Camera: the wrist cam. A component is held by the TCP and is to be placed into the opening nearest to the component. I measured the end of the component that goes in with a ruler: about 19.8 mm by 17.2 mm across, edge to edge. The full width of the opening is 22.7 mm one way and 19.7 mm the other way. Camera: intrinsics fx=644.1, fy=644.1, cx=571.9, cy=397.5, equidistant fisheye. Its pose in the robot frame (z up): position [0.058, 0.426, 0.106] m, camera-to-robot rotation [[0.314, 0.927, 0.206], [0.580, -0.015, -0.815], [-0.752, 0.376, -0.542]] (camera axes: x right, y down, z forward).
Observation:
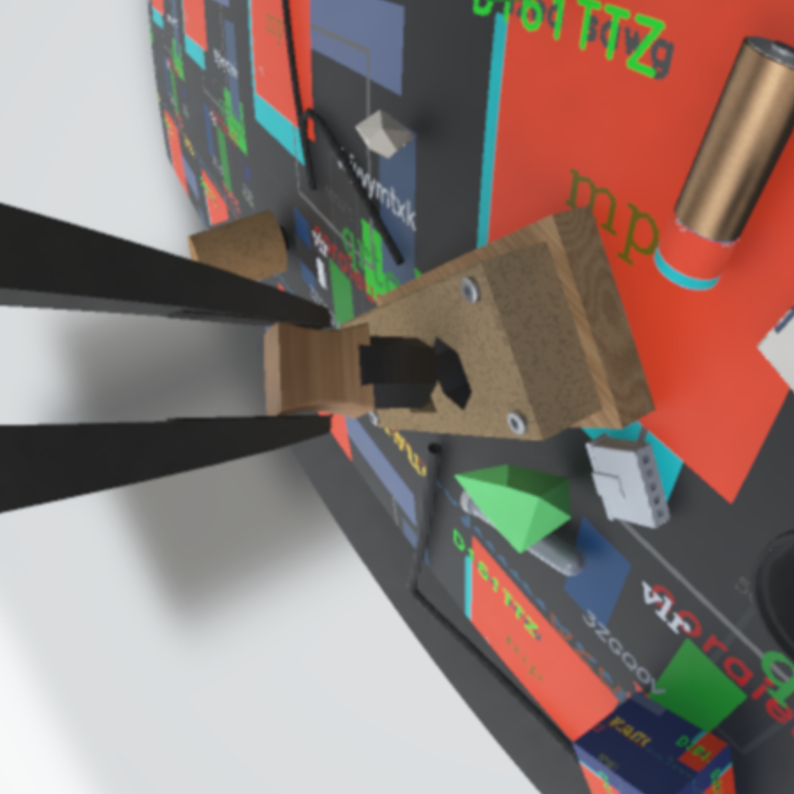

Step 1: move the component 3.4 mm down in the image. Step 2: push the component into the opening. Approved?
No. Tilt the component's tail end 21 degrees down in the image and 7 degrees away from the camera, pivoting on its tip. Turn it 9 degrees clockwise, as seen from its tail end. Then make that move, and slide it straight in.
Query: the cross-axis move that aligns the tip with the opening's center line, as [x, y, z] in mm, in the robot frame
[3.4, -0.1, 0.0]
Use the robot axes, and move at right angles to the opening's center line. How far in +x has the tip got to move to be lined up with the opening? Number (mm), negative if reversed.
3.4
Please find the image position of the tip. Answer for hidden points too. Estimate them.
(422, 372)
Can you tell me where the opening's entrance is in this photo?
(450, 374)
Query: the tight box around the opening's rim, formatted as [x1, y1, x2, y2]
[430, 337, 471, 409]
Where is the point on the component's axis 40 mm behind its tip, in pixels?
(280, 371)
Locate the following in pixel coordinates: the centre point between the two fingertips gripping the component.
(322, 371)
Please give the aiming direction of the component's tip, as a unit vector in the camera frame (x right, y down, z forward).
[0.77, -0.01, 0.63]
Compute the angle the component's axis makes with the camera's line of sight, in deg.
64 degrees
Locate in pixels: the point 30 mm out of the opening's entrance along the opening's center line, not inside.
(354, 415)
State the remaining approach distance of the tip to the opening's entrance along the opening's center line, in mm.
7.6 mm
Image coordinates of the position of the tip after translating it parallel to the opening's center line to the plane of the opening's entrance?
(445, 362)
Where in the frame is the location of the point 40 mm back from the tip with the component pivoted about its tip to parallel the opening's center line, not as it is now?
(290, 429)
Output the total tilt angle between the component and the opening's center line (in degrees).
22 degrees
